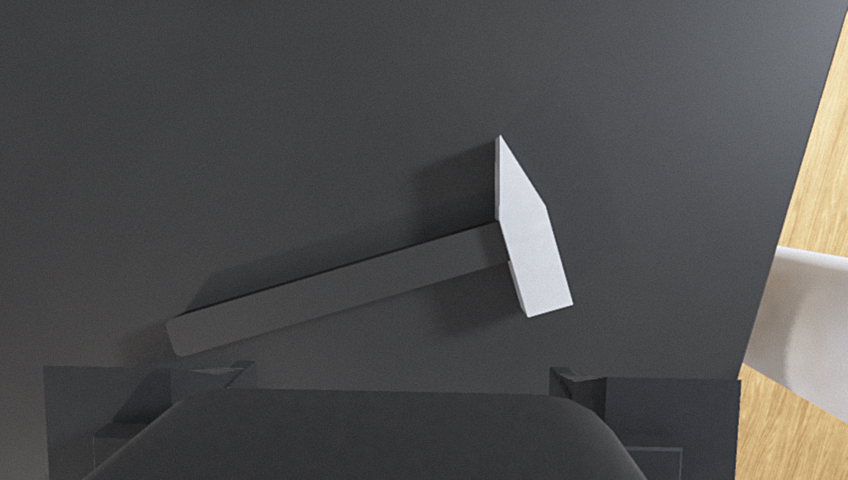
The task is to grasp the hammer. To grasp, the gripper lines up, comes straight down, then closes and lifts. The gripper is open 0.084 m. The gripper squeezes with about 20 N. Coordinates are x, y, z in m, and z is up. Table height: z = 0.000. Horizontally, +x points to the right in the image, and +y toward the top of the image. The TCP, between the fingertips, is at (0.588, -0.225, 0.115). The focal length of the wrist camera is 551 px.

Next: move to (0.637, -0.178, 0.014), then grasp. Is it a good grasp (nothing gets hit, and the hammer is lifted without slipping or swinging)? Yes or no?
Yes
